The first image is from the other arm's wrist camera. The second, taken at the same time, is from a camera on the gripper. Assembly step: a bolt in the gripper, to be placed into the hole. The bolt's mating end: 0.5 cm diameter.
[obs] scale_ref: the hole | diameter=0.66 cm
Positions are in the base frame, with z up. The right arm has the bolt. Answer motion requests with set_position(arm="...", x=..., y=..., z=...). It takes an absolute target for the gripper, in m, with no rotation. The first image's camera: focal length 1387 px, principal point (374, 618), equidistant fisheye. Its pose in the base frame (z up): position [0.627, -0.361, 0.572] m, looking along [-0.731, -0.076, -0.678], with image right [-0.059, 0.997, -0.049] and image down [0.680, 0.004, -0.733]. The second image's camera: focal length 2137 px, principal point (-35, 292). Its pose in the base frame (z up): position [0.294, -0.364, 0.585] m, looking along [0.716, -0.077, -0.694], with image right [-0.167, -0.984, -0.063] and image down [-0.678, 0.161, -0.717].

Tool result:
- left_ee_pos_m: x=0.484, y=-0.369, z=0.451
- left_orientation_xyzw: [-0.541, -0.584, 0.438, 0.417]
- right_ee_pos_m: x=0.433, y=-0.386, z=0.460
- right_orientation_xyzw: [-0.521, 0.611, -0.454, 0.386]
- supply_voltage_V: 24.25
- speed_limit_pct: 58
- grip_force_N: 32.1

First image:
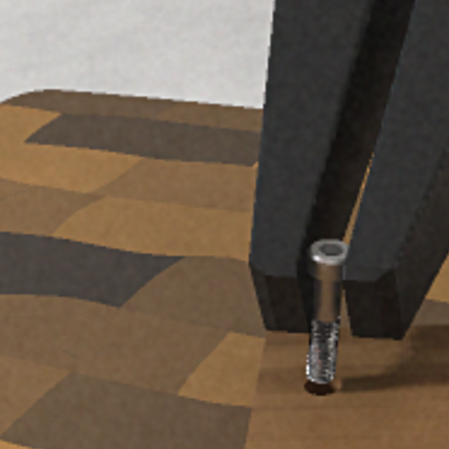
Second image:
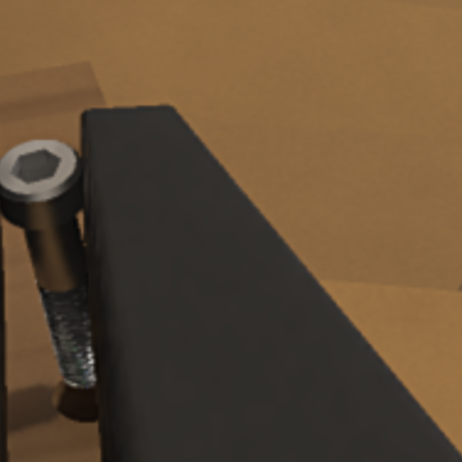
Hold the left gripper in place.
set_position(arm="left", x=0.484, y=-0.369, z=0.451)

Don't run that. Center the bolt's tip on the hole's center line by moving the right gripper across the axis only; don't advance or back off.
set_position(arm="right", x=0.432, y=-0.386, z=0.460)
